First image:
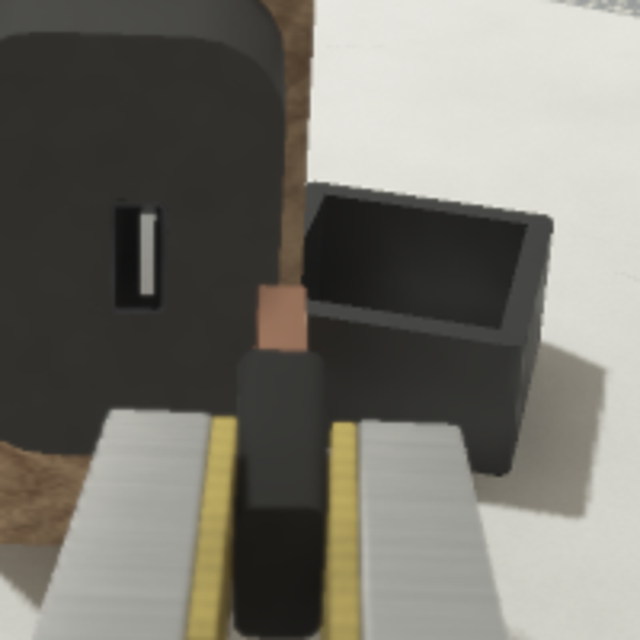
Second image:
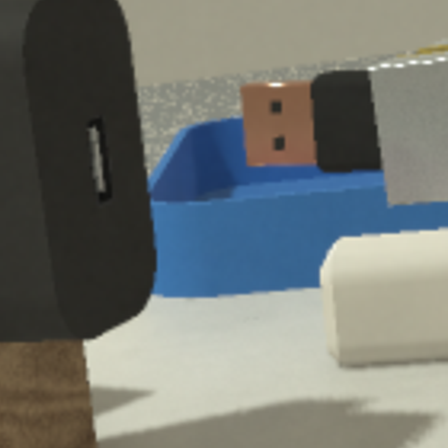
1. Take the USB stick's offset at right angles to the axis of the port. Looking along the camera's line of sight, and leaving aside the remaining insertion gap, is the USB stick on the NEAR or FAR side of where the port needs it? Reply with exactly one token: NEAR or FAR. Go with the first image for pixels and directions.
NEAR
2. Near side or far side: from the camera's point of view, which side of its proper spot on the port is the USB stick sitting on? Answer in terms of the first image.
Near side
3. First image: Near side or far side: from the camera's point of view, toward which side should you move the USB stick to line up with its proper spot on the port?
Far side
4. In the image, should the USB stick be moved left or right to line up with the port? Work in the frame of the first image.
Left
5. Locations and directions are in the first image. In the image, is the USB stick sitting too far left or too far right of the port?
Right
